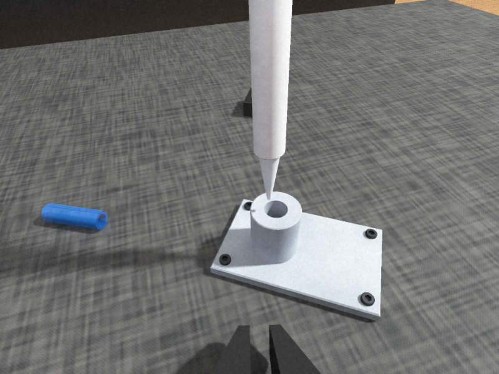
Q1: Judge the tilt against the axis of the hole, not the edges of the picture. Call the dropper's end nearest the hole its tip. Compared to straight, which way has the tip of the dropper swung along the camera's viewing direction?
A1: Toward the camera

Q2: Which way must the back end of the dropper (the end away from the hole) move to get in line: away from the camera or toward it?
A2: Toward it

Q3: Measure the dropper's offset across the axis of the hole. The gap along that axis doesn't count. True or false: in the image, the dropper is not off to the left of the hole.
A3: False
